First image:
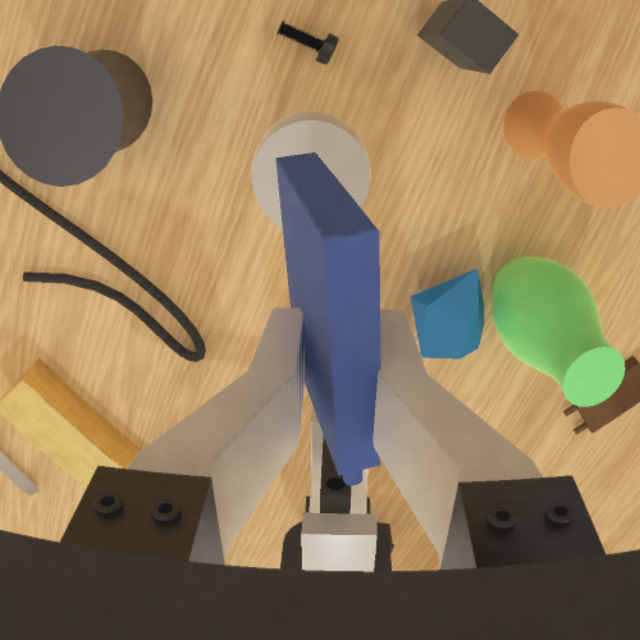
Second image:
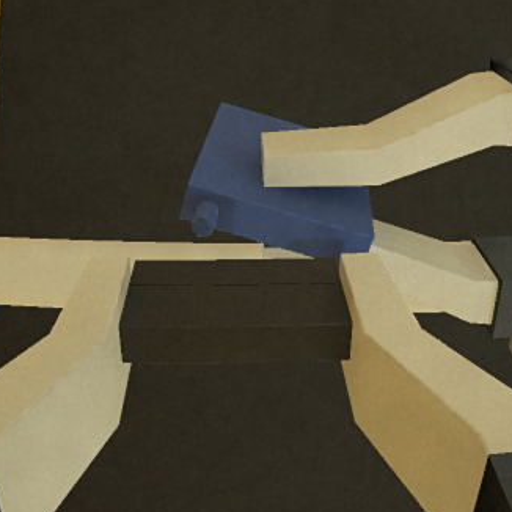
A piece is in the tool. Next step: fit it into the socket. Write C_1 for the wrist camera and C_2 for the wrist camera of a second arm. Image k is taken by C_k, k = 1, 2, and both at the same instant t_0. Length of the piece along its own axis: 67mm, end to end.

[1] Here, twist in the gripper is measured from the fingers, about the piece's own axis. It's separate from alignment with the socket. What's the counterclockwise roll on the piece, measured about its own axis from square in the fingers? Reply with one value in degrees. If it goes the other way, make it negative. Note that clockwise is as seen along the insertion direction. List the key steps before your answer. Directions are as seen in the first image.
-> Across its tip, its midline runs from (326, 436) to (343, 432)
Square in the fingers, that would run from (326, 435) to (344, 434)
So it's rolled about 16° counterclockwise
Answer: 16
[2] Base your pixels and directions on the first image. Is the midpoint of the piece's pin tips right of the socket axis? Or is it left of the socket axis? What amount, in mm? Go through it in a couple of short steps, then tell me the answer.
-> Tip at (335, 434), socket at (336, 444)
Gap along the axis ≈ 10.3 mm
Pushed straight in, it lands at (334, 464)
Its miss has a component of 1.6 px left
Scale that way ≈ 3.72 px/mm
Offset = 1.6 / 3.72 = 0.4 mm
Answer: left, 0.4 mm
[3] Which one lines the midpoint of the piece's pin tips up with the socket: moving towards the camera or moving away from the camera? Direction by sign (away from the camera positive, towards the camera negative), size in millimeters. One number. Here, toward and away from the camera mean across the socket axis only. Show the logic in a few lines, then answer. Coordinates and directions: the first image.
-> The first image: tip at (335, 434), socket at (336, 444)
The second image: tip at (273, 249), socket at (234, 275)
Let g be the gap along the axis, d the offset away from the first image's camera, and s the offset to the right in the first image
s ≈ -0.4 mm
In the first image it looks 2.6 mm out along the axis: 0.76 g + 0.64 d = 2.6
In the second image it looks 8.2 mm across the axis (right is positive): -1.0 d = 8.2
Solving: g = 10.3 mm, d = -8.2 mm
Answer: 8.2
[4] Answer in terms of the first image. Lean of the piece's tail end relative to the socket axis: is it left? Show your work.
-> Tip at (335, 434)
50 mm back along its center line: (324, 263)
If it were straight, that would be at (338, 251)
The difference has a component of 14.2 px left
At about 4.76 px/mm, that's 14.2 / 4.76 = 3.0 mm
Its tail end leans asin(3.0 / 50) = 3° that way, so its tip points right
Answer: yes
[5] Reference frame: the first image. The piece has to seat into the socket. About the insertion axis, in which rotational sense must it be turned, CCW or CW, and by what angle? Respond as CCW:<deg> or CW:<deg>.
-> CW:16
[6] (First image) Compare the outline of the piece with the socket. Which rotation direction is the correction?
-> Clockwise
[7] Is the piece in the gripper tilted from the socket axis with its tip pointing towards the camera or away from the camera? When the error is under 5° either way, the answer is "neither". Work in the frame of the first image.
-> away
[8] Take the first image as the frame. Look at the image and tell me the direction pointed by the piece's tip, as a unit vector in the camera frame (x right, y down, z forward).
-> [0.07, 0.89, 0.45]
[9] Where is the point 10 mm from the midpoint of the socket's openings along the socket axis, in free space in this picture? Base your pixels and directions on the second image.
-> (234, 253)
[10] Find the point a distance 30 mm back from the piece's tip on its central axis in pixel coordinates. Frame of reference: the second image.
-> (281, 189)
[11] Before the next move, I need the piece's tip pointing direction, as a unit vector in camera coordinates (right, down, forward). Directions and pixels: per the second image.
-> [-0.11, 0.41, -0.90]
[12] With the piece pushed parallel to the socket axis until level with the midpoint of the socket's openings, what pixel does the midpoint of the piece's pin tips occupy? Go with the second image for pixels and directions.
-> (276, 273)
